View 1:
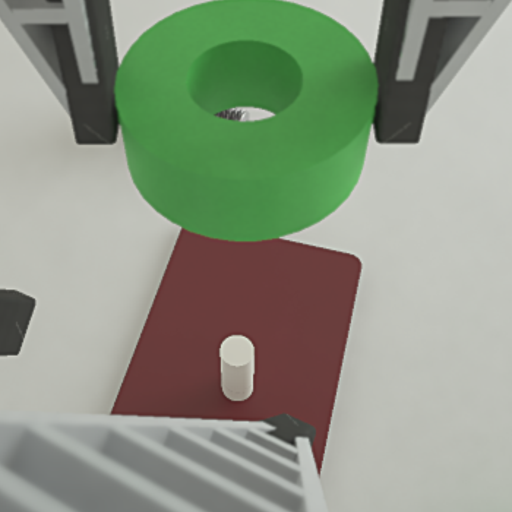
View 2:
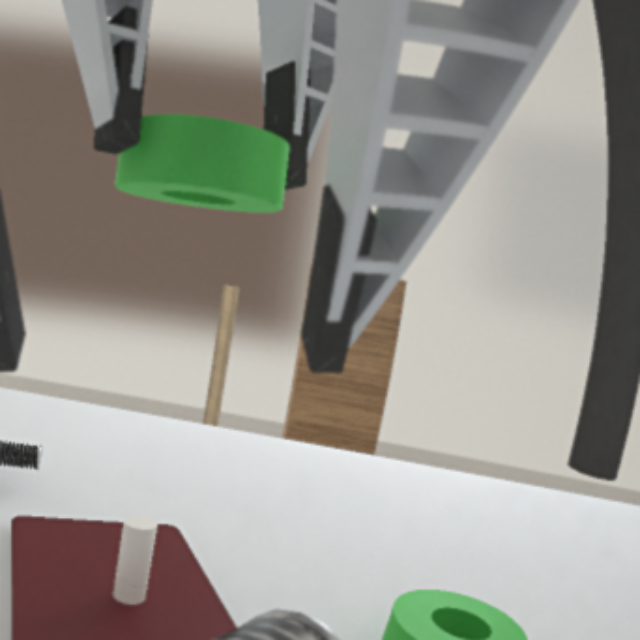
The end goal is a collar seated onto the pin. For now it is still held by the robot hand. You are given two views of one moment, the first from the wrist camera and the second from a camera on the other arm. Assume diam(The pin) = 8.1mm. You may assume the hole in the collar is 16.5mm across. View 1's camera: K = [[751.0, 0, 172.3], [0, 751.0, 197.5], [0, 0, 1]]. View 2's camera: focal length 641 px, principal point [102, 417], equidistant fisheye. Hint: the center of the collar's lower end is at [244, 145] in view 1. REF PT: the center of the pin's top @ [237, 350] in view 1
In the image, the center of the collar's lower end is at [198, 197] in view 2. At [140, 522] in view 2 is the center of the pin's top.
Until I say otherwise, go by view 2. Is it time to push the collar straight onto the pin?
Yes. It's lined up and straight, so slide it straight on.

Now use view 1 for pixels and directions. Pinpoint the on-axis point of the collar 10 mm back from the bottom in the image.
[244, 99]

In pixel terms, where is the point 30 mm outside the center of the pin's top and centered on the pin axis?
[236, 285]

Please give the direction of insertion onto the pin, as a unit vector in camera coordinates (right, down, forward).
[0.07, 0.61, 0.79]

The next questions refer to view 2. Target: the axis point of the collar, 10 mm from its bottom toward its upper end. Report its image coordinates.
[203, 154]

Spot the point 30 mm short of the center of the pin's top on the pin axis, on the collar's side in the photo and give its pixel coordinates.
[158, 401]

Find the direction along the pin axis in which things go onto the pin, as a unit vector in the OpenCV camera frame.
[-0.12, 0.96, 0.23]

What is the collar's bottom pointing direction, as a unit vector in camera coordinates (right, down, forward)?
[-0.12, 0.96, 0.23]

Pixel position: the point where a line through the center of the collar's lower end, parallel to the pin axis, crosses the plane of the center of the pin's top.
[151, 527]

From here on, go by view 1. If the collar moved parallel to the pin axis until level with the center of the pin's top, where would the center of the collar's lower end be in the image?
[243, 361]
